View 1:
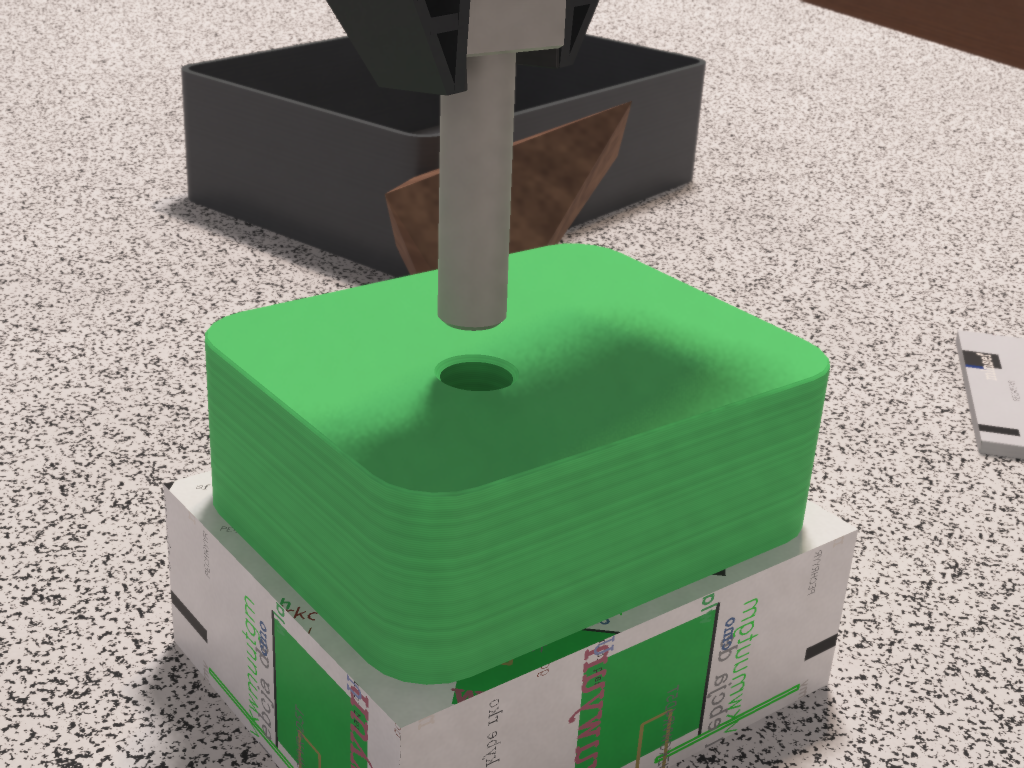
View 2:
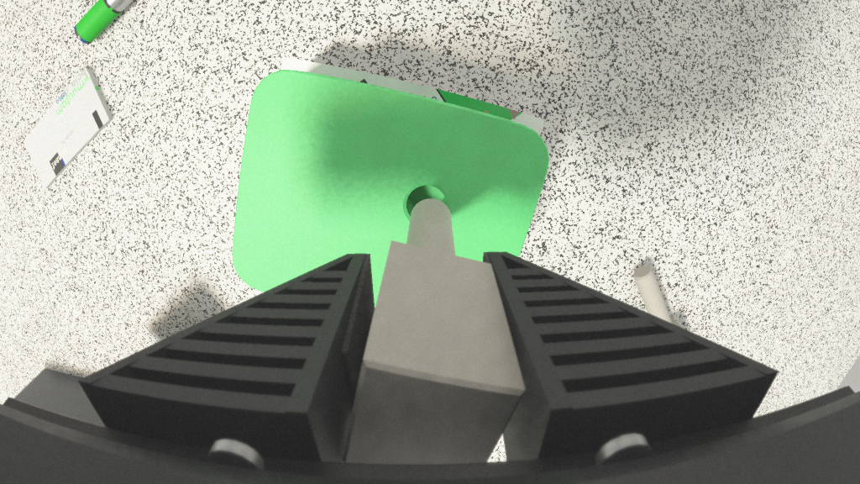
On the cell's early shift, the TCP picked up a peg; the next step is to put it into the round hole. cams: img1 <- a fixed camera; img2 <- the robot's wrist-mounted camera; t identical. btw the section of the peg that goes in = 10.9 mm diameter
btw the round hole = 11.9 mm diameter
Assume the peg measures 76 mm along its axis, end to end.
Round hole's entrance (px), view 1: (476, 372)
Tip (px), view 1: (471, 320)
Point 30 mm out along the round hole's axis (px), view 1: (485, 194)
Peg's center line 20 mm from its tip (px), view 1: (474, 197)
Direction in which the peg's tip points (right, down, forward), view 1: [-0.04, 0.91, 0.40]
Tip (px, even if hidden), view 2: (430, 216)
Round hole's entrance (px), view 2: (426, 205)
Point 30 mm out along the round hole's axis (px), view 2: (426, 240)
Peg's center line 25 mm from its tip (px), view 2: (430, 253)
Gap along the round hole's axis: 9 mm
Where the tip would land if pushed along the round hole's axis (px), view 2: (430, 207)
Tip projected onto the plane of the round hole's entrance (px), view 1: (469, 373)
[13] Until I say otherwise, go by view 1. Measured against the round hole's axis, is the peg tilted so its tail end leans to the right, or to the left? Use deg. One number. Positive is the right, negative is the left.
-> -1
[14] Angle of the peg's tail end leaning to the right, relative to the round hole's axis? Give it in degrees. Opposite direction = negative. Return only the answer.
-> -1
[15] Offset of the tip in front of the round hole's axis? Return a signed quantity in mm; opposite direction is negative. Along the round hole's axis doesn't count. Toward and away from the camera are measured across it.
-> +1
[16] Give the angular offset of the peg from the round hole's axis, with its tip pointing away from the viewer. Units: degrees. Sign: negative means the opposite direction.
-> -2
